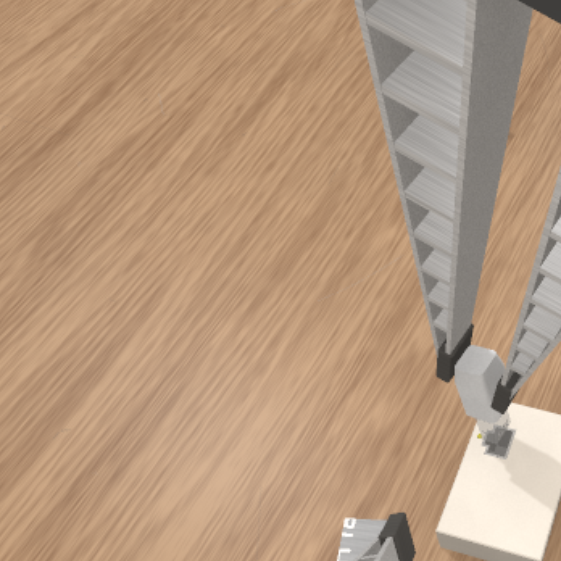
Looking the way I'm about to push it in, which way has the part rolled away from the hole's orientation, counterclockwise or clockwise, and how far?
Clockwise, 11°.
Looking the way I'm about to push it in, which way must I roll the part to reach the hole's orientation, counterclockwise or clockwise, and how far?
Counterclockwise, 11°.
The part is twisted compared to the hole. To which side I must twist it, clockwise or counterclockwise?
Counterclockwise
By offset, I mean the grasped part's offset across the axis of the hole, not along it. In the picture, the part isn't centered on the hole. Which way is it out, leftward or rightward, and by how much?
Leftward, 1 mm
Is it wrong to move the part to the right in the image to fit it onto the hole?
No
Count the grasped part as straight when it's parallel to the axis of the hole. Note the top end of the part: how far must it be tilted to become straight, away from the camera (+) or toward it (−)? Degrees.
-7°
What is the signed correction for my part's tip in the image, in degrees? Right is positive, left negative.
-10°
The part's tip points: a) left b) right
b
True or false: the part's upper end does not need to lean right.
false
